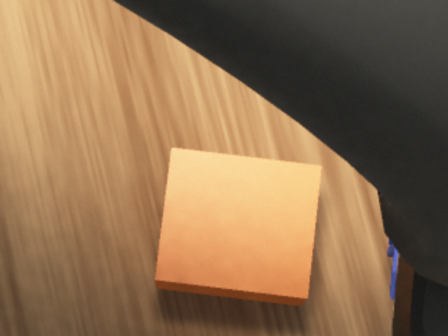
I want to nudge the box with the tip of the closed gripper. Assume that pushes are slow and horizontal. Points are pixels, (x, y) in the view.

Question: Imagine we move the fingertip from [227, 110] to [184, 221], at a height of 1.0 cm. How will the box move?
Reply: It slides, and turns counterclockwise by about 35° (seen from above).
